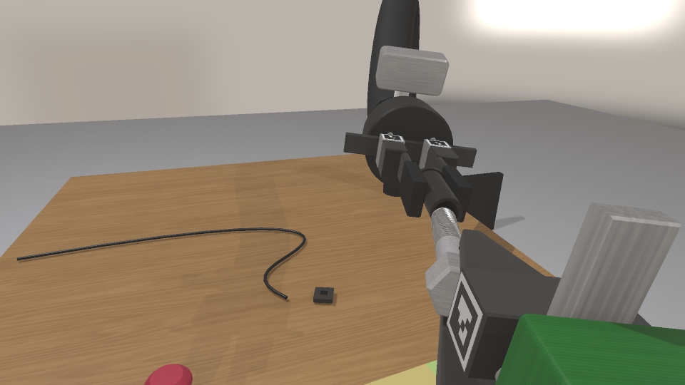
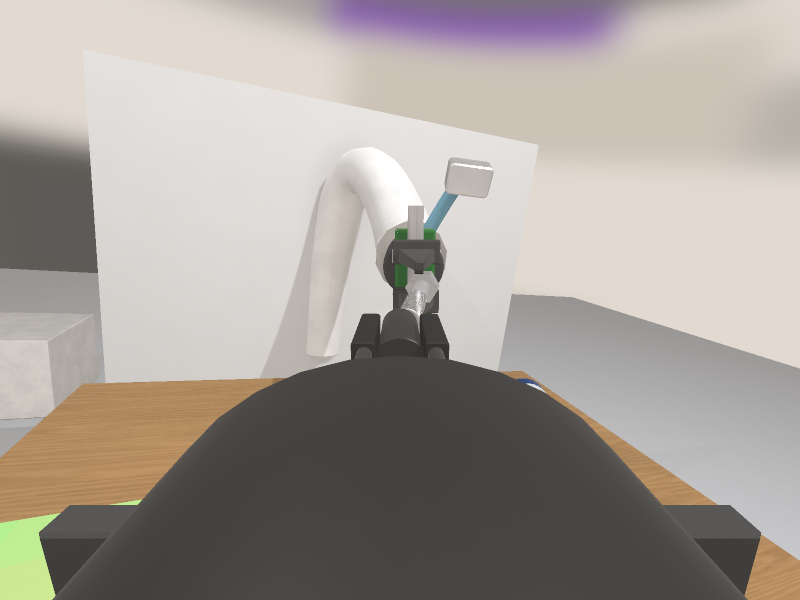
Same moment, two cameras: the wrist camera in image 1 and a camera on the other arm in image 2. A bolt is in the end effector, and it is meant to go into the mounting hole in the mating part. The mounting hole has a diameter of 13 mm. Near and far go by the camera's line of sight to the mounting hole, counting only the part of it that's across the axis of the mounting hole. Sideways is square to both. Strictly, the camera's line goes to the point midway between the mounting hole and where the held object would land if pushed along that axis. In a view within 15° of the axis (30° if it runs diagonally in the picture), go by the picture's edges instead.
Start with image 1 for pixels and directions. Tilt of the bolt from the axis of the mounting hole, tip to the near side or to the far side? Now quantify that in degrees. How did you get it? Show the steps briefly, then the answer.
If it were straight, the bolt would be seen about 29° from end-on
It's seen about 21° from end-on
Its tail end leans 29 - 21 = 8° to the near side, so its tip points to the far side
Final answer: 8° to the far side
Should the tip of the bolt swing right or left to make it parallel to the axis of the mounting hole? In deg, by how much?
5° left
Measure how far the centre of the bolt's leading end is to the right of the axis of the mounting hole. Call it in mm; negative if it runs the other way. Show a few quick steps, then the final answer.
Tip at [443, 218], mounting hole at [446, 212]
Gap along the axis ≈ 8.0 mm
Pushed straight in, it lands at [439, 211]
Its miss has a component of 5.6 px left
Scale that way ≈ 2.0 px/mm
Offset = 5.6 / 2.0 = 2.8 mm
Final answer: -2.8
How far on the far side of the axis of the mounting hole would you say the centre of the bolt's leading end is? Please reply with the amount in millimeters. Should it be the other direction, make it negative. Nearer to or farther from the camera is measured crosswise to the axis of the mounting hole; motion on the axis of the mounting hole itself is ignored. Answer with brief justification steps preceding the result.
Image 1: tip at [443, 218], mounting hole at [446, 212]
Image 2: tip at [407, 320], mounting hole at [399, 325]
Let g be the gap along the axis, d the offset away from image 1's camera, and s the offset to the right in image 1
s ≈ -2.8 mm
In image 1 it looks 1.6 mm out along the axis: 0.48 g + 0.88 d + 0.01 s = 1.6
In image 2 it looks 2.6 mm out along the axis: 0.3 g - 0.75 d + 0.59 s = 2.6
Solving: g = 8.0 mm, d = -2.5 mm
Final answer: -2.5
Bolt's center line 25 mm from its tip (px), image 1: [447, 238]
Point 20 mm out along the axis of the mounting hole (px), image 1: [456, 231]
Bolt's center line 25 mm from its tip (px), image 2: [414, 304]
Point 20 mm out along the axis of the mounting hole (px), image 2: [399, 313]
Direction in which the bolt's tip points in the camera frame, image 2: [-0.17, 0.29, -0.94]
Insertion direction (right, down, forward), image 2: [0.00, 0.23, -0.97]
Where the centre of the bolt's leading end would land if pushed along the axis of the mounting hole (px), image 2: [408, 324]
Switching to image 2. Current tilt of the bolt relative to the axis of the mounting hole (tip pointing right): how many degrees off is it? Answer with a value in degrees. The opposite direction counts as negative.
-10
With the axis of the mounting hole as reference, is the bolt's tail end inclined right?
Yes
